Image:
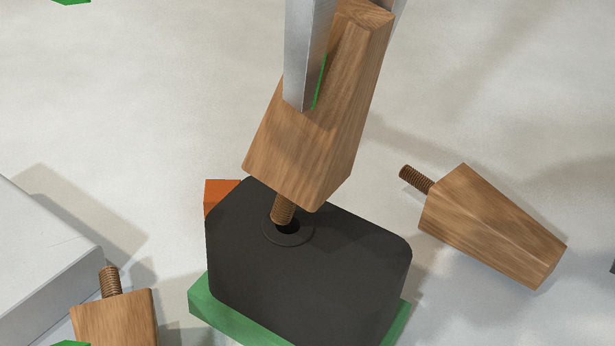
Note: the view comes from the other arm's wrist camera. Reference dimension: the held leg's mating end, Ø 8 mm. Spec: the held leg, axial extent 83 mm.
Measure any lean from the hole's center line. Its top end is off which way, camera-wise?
Away from the camera.
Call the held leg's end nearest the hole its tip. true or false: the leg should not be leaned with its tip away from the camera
false
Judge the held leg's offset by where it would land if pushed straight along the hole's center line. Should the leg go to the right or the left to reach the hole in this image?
The right
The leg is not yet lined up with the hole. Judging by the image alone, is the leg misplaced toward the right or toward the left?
Toward the left
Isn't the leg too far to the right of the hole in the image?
No
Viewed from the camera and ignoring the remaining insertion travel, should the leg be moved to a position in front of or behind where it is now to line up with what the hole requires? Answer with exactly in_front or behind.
in_front
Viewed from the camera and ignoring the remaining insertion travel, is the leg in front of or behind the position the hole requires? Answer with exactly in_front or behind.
behind
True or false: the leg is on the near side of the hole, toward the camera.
False
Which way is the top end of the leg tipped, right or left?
It's tipped right.
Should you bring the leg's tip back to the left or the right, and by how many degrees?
The right, 12°
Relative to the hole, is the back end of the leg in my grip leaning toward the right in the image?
Yes
